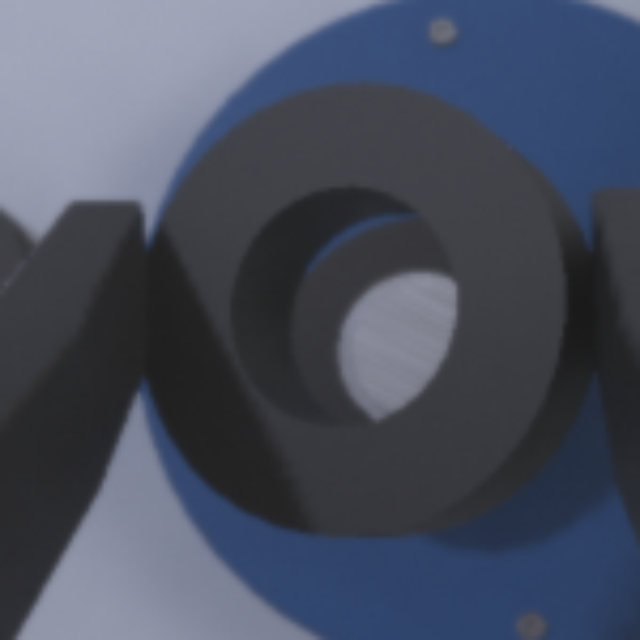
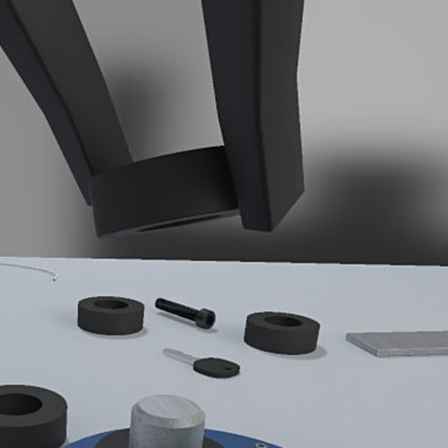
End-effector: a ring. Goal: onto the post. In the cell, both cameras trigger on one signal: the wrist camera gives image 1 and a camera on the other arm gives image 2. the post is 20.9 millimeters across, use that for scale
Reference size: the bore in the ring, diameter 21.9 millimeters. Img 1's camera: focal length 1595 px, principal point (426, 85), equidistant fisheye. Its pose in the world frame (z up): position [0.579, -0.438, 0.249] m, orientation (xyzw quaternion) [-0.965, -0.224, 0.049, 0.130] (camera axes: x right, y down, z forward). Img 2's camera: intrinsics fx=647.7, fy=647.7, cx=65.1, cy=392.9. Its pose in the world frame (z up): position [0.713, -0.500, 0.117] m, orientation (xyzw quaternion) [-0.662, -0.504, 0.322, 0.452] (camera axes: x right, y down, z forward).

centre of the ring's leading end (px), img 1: (393, 324)
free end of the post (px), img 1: (418, 350)
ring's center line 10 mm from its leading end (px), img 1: (356, 311)
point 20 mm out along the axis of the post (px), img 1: (411, 331)
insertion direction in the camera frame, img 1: [0.04, 0.27, 0.96]
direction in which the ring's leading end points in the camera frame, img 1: [0.33, 0.26, 0.91]
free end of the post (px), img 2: (168, 405)
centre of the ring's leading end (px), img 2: (179, 223)
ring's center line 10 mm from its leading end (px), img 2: (173, 182)
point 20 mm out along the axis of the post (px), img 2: (175, 338)
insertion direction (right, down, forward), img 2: [-0.03, 0.92, 0.38]
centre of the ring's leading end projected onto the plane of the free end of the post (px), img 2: (161, 408)
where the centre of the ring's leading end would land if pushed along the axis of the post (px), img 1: (416, 373)
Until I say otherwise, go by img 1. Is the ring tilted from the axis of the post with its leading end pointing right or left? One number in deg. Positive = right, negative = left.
17
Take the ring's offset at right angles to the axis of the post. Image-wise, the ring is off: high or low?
Low
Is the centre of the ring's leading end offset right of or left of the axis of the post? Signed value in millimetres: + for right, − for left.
-0.3
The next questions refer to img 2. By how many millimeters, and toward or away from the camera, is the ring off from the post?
2.2 mm toward the camera.
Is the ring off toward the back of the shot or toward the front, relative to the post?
Toward the front
